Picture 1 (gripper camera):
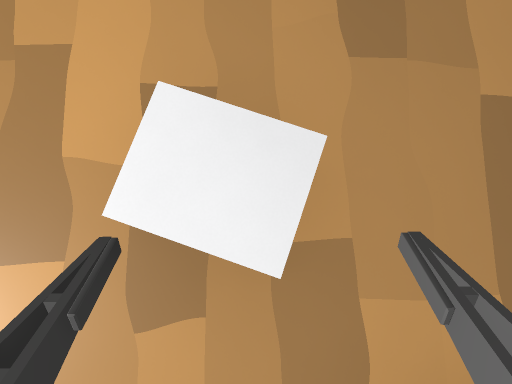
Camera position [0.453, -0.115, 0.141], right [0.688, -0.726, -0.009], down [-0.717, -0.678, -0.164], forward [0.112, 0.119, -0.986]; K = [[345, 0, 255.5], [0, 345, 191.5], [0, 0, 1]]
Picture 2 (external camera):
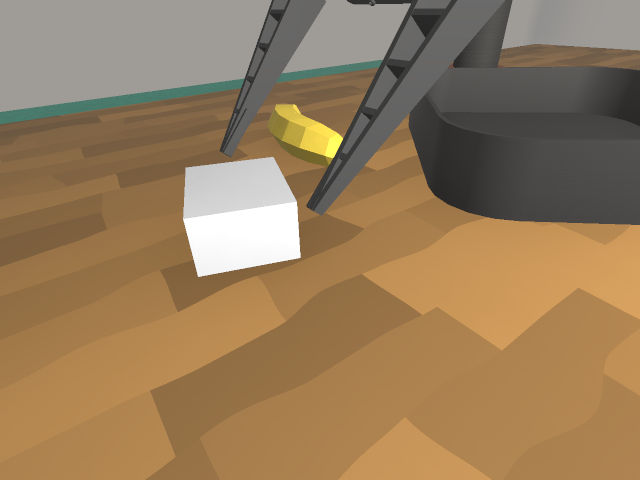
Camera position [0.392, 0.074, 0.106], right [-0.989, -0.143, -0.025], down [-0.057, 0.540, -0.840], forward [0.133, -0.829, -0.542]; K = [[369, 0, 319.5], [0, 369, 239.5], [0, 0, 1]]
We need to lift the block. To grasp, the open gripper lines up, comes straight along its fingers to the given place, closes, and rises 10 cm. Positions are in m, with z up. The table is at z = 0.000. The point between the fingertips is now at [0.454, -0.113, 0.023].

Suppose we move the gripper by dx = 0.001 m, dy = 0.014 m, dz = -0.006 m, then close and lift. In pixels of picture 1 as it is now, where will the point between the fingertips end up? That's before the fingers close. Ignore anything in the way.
[232, 212]

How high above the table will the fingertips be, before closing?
0.017 m

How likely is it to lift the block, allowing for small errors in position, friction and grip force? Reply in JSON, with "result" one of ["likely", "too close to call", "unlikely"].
{"result": "likely"}
